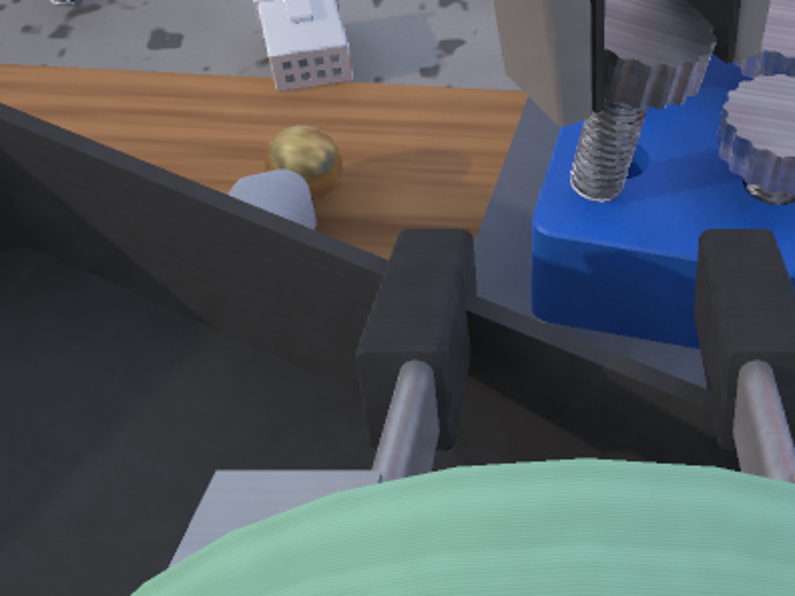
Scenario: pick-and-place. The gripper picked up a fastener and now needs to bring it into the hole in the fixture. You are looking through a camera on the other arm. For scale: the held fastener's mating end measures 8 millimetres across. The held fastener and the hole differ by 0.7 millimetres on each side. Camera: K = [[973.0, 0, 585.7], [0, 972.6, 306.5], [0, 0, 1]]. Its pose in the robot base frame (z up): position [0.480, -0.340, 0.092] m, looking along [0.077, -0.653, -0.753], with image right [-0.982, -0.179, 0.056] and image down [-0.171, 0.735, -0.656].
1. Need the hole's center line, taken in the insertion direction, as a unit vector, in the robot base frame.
[0.00, 0.00, -1.00]
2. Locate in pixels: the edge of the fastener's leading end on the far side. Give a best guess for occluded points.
[597, 168]
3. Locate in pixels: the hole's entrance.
[618, 158]
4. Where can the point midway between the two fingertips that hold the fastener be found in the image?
[634, 61]
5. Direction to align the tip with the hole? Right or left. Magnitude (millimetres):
3.1 mm right
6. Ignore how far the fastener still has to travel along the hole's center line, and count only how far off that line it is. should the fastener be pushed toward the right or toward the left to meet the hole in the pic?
toward the right
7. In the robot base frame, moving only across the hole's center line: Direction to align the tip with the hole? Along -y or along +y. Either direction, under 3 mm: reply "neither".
-y
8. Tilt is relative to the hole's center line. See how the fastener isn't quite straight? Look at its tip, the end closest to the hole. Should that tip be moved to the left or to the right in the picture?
Right
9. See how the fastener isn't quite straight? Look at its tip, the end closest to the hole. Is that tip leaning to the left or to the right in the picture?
Left
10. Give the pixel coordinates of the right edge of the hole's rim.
[649, 161]
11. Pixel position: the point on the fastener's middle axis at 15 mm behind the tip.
[619, 102]
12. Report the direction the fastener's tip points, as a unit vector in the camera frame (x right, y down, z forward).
[-0.21, 0.65, 0.73]
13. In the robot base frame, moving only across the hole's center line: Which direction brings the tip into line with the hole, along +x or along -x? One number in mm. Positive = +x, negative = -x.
-2.3
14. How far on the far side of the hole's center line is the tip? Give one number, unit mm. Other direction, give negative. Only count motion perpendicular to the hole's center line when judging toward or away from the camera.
-7.8
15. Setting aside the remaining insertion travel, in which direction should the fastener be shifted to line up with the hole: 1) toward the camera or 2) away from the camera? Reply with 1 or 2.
2
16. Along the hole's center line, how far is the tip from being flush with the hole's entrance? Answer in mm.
1.1 mm
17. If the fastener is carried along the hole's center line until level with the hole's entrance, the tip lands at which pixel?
[594, 190]
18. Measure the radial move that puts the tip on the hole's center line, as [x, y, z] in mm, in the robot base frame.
[-2.3, -8.1, 0.0]
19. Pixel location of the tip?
[595, 185]
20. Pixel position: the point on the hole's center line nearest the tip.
[619, 152]
